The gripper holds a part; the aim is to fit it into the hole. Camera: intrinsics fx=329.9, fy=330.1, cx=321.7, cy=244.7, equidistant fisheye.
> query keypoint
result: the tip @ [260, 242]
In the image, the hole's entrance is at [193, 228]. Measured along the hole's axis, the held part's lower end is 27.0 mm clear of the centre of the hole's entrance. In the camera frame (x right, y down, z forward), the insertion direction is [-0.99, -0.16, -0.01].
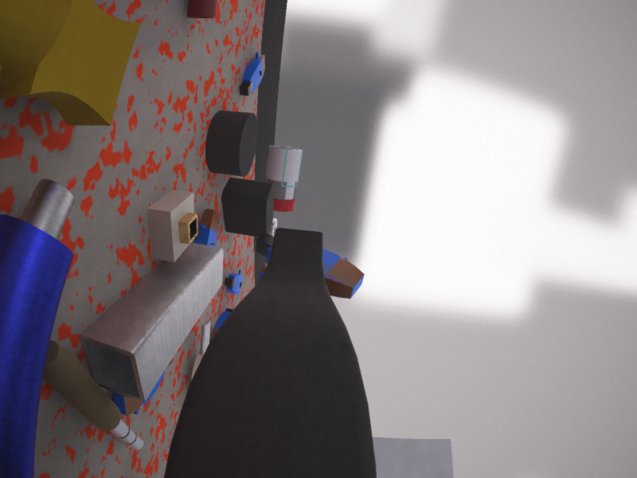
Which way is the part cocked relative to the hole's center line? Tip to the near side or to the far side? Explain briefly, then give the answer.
If it were straight, the part would be seen about 80° from end-on
It's seen about 60° from end-on
Its tail end leans 80 - 60 = 20° to the near side, so its tip points to the far side
Answer: far side

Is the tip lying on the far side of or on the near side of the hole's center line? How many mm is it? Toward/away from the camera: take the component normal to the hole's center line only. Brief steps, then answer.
Tip at [260, 242], hole at [193, 228]
Gap along the axis ≈ 27.0 mm
Pushed straight in, it lands at [195, 231]
Its miss has a component of 2.1 px to the far side
Scale that way ≈ 0.92 px/mm
Offset = 2.1 / 0.92 = 2.3 mm
Answer: 2.3 mm to the far side

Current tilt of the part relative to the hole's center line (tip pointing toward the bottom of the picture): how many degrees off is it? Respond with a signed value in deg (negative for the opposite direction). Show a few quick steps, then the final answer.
Tip at [260, 242]
30 mm back along its center line: [330, 273]
If it were straight, that would be at [339, 255]
The difference has a component of 19.1 px toward the bottom of the picture
At about 2.78 px/mm, that's 19.1 / 2.78 = 6.9 mm
Its tail end leans asin(6.9 / 30) = 13° that way, so its tip points toward the top of the picture
Answer: -13
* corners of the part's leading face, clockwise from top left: [256, 238], [265, 232], [264, 245], [255, 251]
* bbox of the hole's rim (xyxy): [189, 218, 196, 239]
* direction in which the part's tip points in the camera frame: [-0.87, -0.37, 0.34]
